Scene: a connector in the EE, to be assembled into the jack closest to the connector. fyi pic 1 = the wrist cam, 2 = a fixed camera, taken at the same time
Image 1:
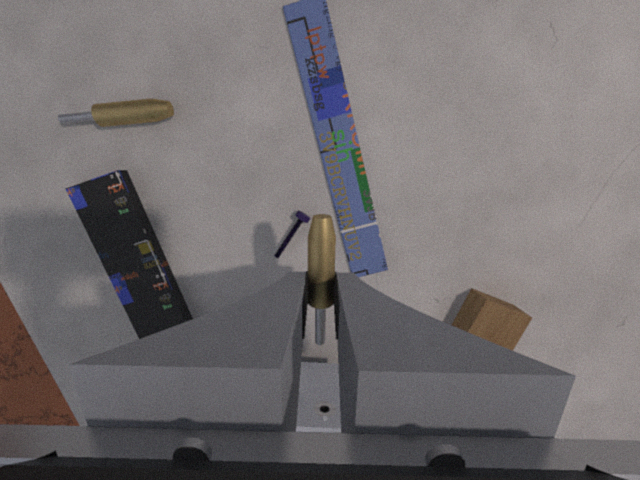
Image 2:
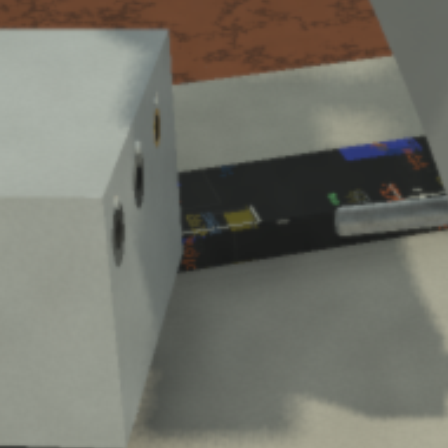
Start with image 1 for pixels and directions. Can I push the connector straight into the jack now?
No. Swing the connector's rear end 7 degrees away from the camera, pivoting on its tip. Shift the connector 3.4 mm right and 0.8 mm away from the camera. Then guide it straight in.

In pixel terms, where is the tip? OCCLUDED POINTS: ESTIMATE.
(320, 343)

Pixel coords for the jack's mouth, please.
(324, 409)

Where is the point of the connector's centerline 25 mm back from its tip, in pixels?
(321, 284)

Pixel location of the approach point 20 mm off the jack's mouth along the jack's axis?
(327, 365)

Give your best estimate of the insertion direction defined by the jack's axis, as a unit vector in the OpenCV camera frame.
[-0.05, 0.97, 0.22]

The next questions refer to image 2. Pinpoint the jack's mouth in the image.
(118, 234)

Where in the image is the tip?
(335, 222)

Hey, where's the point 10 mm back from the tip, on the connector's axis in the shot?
(407, 214)

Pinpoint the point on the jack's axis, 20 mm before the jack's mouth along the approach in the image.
(260, 236)

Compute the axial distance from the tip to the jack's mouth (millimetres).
30.2

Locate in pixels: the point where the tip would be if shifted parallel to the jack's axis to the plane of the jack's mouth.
(122, 218)

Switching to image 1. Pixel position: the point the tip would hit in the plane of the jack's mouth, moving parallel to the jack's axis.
(316, 409)

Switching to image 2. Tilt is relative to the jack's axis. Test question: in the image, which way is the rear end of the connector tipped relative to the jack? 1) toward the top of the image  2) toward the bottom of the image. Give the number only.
1

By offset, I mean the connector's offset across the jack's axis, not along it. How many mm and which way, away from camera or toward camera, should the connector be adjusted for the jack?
2.7 mm toward the camera.

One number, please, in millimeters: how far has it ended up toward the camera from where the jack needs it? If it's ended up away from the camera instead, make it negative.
-2.7 mm
